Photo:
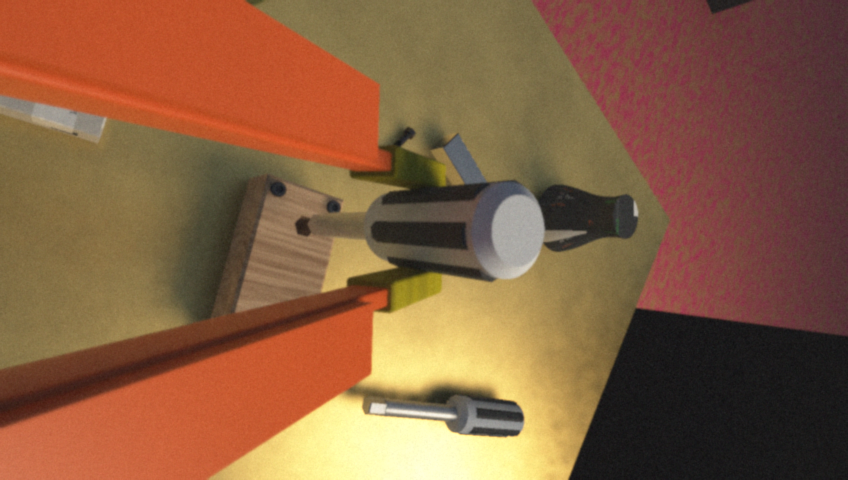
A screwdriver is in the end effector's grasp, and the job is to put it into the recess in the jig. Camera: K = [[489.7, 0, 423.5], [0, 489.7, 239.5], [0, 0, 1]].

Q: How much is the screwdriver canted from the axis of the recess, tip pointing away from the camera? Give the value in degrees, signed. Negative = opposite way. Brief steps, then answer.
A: If it were straight, the screwdriver would be seen about 25° from end-on
It's seen about 21° from end-on
Its back end leans 25 - 21 = 4° nearer to the camera, so its tip points further from the camera
=> 4

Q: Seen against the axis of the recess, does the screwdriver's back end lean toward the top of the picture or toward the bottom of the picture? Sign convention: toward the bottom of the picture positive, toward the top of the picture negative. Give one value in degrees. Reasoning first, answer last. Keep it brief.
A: Tip at (318, 224)
50 mm back along its center line: (373, 226)
If it were straight, that would be at (380, 223)
The difference has a component of 2.9 px toward the bottom of the picture
At about 2.97 px/mm, that's 2.9 / 2.97 = 1.0 mm
Its back end leans asin(1.0 / 50) = 1° that way, so its tip points toward the top of the picture
=> 1

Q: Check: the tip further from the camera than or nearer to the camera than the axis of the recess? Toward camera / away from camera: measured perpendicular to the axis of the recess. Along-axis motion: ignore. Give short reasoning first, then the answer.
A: Tip at (318, 224), recess at (304, 226)
Gap along the axis ≈ 16.6 mm
Pushed straight in, it lands at (302, 224)
Its miss has a component of 2.6 px nearer to the camera
Scale that way ≈ 2.11 px/mm
Offset = 2.6 / 2.11 = 1.2 mm
=> nearer

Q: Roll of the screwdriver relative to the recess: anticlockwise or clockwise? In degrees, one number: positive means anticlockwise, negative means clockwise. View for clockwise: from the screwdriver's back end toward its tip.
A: 15
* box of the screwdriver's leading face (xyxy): [308, 215, 326, 233]
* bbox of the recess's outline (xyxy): [294, 215, 314, 236]
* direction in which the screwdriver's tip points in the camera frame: [-0.55, -0.04, 0.83]
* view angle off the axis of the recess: 23°
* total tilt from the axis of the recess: 4°
